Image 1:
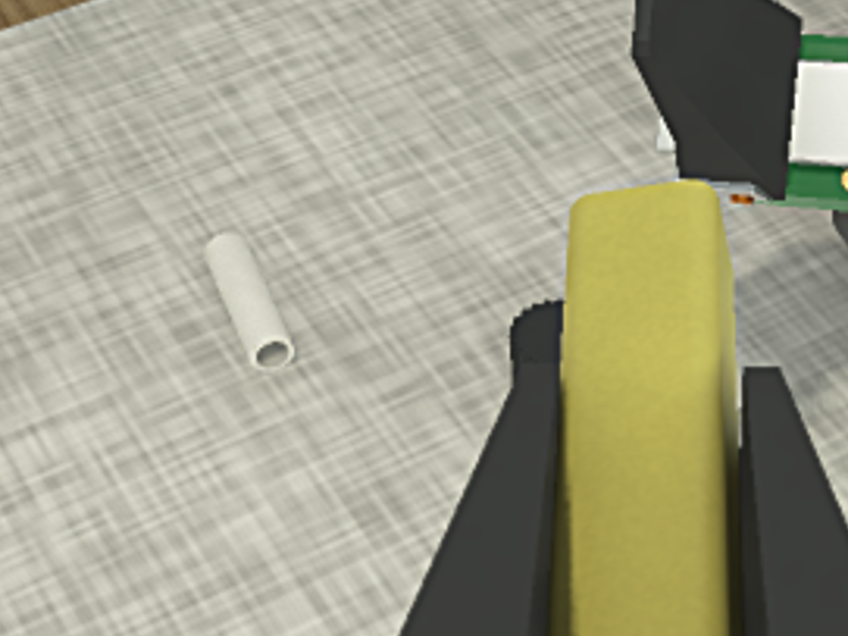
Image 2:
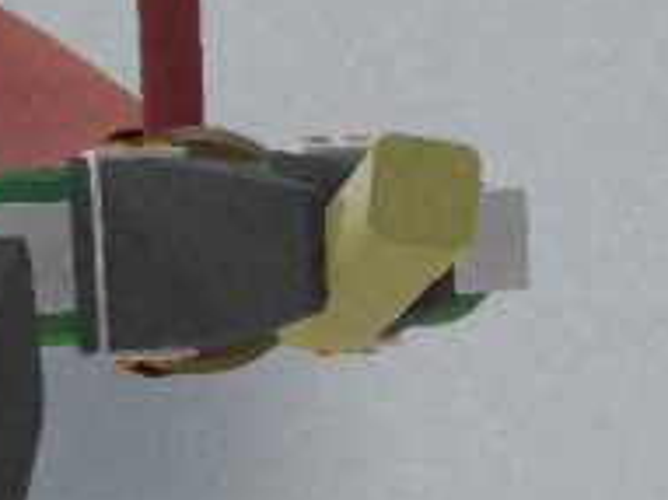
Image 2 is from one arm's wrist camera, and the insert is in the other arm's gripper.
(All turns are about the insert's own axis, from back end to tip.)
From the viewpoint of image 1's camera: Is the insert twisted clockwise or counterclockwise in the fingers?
Counterclockwise

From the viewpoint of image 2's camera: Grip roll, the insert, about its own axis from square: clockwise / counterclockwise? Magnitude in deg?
Clockwise, 11 degrees

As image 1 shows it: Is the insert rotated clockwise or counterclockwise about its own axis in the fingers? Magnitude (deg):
Counterclockwise, 11 degrees
